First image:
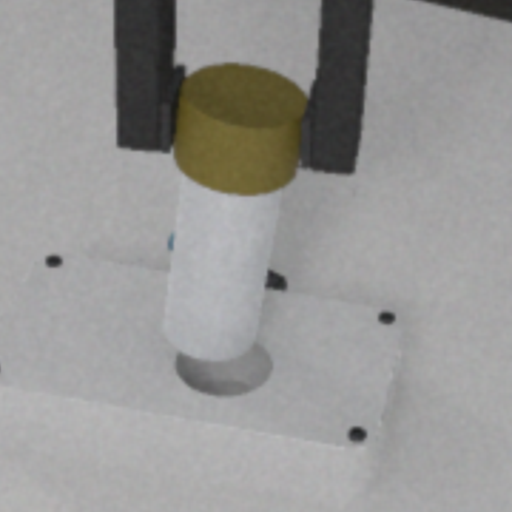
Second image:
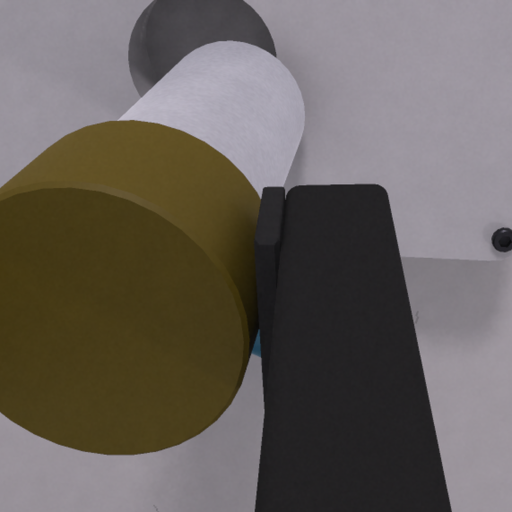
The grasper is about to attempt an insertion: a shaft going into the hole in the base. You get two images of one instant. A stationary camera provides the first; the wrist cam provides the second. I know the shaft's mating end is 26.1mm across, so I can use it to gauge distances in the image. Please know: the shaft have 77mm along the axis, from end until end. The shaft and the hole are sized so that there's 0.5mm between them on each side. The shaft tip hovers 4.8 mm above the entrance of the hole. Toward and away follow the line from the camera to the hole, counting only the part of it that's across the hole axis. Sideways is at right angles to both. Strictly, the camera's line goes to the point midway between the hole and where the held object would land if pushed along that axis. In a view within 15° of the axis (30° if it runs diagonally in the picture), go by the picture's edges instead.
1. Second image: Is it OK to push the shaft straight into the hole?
Not yet. Tilt the shaft's back end 5 degrees to the right and 3 degrees nearer to the camera, pivoting on its tip. Shift the shaft 8.7 mm to the left and 4.8 mm nearer to the camera. Then guide it straight in.
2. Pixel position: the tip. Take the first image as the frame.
(209, 330)
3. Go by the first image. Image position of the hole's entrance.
(224, 364)
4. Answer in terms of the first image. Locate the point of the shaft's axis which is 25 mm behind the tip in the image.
(220, 259)
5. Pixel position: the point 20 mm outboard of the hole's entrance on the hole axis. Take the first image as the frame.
(225, 307)
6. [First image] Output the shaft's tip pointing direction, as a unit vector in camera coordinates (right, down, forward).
[-0.17, 0.79, 0.59]
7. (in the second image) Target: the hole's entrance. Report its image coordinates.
(202, 62)
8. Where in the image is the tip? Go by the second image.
(233, 113)
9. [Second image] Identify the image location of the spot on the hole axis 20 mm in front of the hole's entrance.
(187, 90)
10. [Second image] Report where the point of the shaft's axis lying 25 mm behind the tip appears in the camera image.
(203, 159)
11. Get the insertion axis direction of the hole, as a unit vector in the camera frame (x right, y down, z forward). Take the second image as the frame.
[-0.01, -0.44, 0.90]
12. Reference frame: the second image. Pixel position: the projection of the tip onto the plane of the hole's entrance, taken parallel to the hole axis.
(236, 106)
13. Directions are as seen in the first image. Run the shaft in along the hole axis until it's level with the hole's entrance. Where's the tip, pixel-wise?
(209, 343)
